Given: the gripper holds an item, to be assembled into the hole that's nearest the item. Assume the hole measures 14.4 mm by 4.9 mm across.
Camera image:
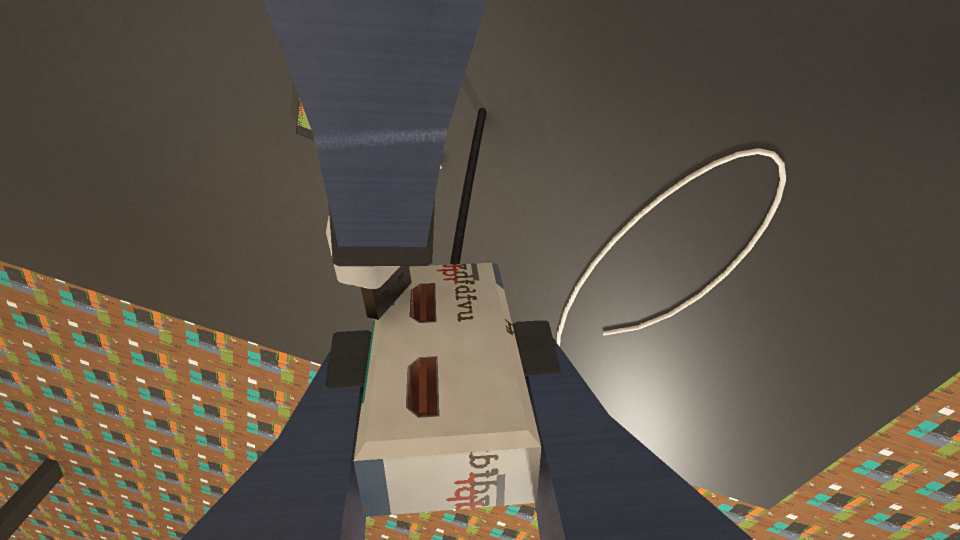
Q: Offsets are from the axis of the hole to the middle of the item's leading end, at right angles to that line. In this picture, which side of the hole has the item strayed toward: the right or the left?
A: It has strayed toward the left.
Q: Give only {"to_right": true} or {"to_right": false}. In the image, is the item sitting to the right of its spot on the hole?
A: {"to_right": false}
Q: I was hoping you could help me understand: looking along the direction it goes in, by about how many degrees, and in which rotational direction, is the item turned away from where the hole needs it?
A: 28° clockwise
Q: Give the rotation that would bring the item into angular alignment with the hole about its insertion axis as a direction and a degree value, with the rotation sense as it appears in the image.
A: anticlockwise 28 deg
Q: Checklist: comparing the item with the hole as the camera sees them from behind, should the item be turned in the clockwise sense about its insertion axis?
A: No
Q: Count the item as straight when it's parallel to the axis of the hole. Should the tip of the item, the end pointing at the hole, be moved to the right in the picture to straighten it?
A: No
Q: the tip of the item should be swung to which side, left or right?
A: left
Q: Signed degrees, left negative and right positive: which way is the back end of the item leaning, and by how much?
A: -3°
